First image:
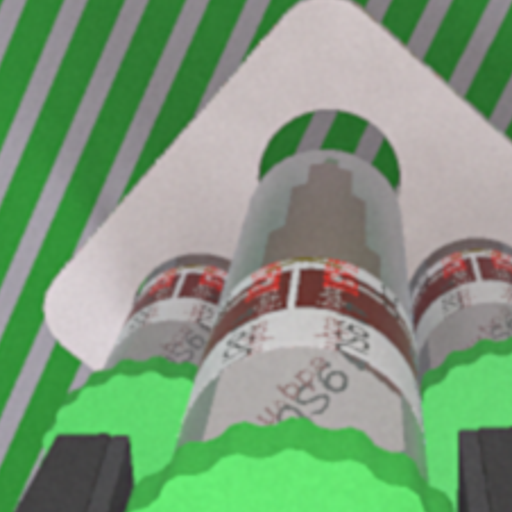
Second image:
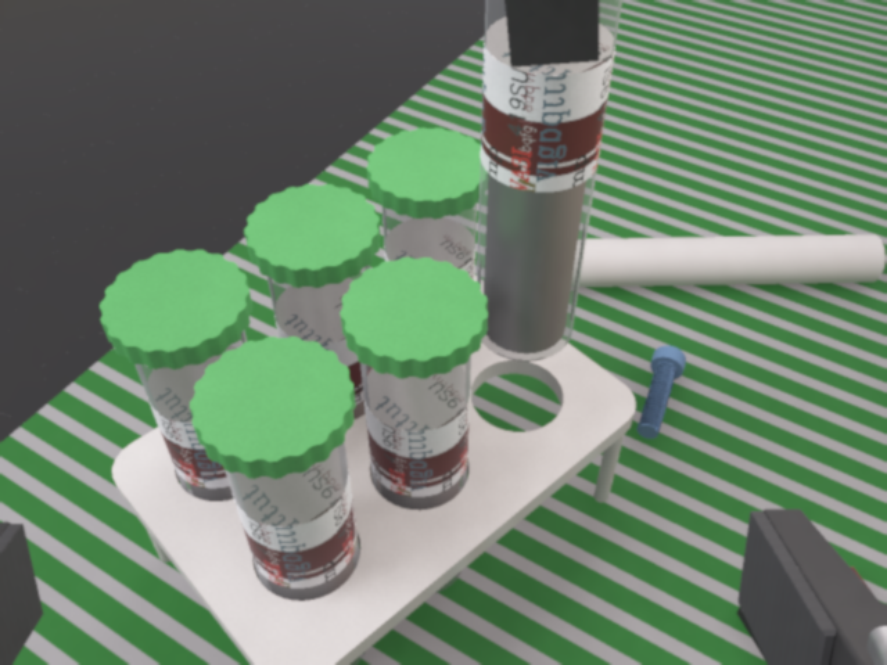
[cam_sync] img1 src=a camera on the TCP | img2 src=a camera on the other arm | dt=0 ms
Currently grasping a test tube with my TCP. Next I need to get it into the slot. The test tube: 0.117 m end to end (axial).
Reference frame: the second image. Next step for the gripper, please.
It's lined up and straight, so push it straight in.
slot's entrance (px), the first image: [329, 179]
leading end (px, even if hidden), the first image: [324, 224]
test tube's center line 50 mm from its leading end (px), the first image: [313, 333]
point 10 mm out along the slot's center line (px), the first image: [328, 193]
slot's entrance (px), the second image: [516, 394]
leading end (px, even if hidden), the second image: [523, 327]
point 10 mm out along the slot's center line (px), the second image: [519, 373]
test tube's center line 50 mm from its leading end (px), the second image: [536, 183]
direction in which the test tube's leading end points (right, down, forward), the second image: [0.00, 0.69, 0.73]
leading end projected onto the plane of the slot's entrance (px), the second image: [516, 394]
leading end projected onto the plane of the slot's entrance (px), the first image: [328, 179]
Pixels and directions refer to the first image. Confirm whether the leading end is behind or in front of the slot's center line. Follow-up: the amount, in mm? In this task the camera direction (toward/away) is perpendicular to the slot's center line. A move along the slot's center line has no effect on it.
behind, 0.1 mm
